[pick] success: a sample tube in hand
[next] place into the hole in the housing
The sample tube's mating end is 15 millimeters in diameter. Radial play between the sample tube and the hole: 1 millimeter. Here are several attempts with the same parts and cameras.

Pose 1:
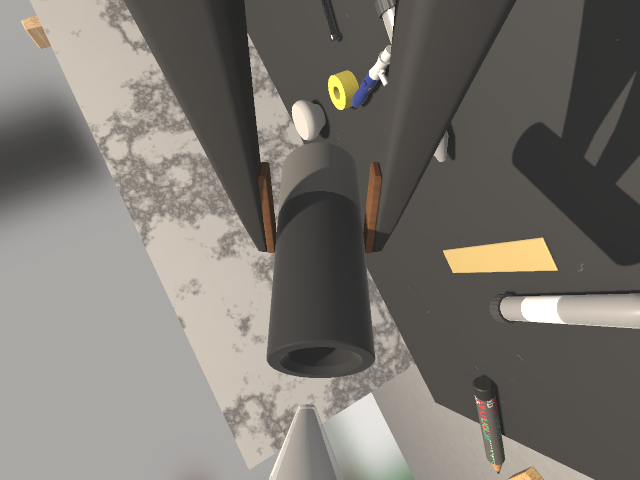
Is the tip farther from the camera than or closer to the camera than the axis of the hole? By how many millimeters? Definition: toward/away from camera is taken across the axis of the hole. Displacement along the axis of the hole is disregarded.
Closer, 1 mm
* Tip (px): (306, 405)
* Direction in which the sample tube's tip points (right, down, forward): [-0.01, -0.81, 0.58]

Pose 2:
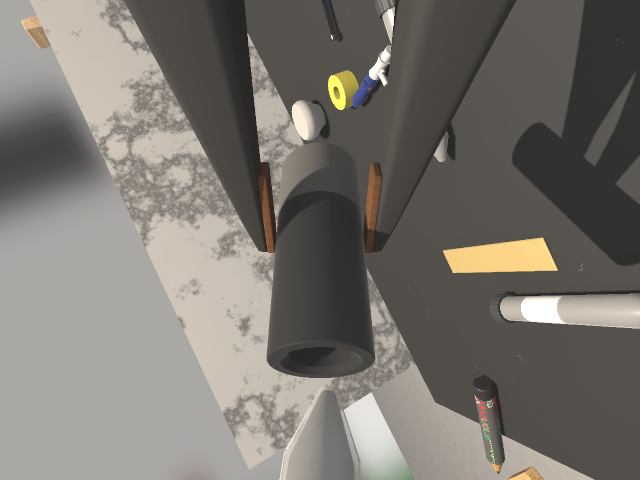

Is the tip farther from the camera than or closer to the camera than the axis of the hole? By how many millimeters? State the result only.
Closer, 6 mm
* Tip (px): (328, 389)
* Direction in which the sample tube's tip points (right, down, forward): [0.11, -0.71, 0.69]

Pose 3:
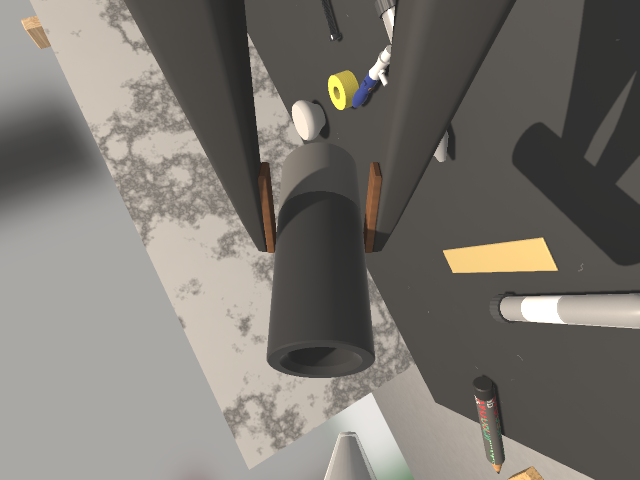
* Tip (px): (347, 433)
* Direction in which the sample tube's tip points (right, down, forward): [-0.01, -0.80, 0.60]

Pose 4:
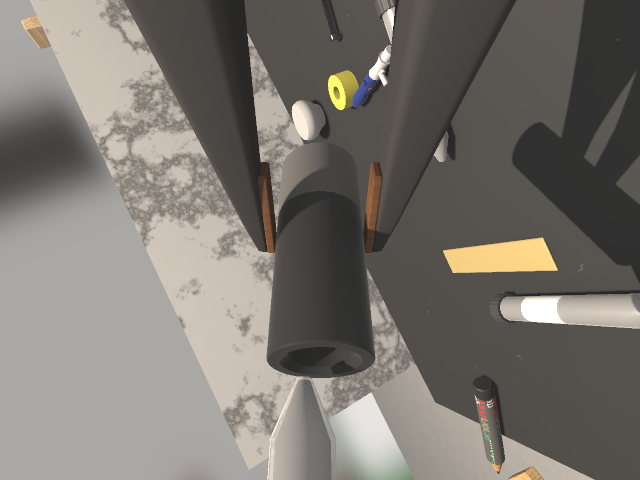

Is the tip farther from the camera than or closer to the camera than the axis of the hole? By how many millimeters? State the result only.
Farther, 5 mm
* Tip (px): (304, 378)
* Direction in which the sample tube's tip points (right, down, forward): [-0.01, -0.80, 0.60]

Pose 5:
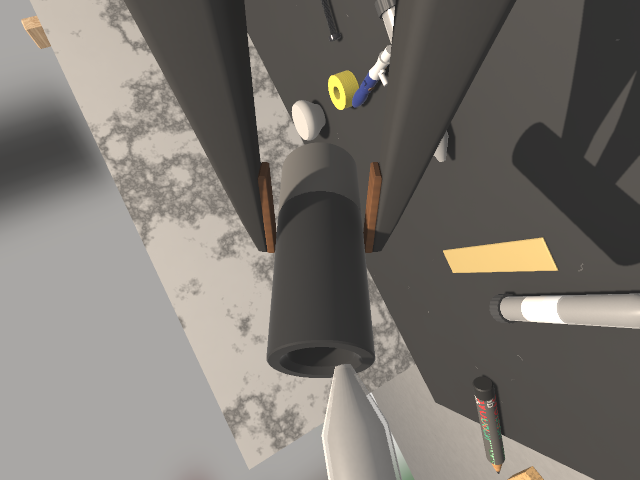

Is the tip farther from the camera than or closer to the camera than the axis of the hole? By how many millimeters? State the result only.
Closer, 2 mm
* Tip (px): (342, 365)
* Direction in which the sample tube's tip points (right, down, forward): [-0.17, -0.87, 0.47]
